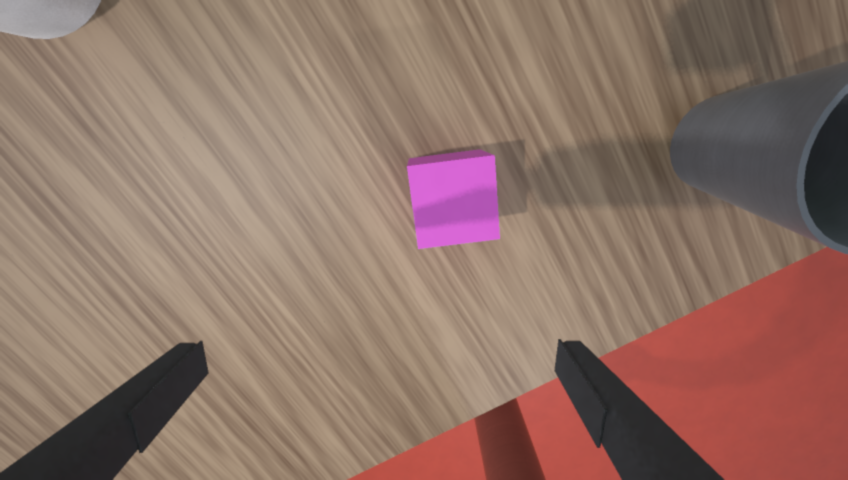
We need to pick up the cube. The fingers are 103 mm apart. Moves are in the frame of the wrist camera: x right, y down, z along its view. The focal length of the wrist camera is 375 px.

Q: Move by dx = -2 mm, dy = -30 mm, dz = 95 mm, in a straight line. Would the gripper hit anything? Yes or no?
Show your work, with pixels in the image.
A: Path of the gripper's tip: (382, 355) to (398, 248)
Height above the table: 165 mm to 65 mm
Nothing is in the way.
Answer: No
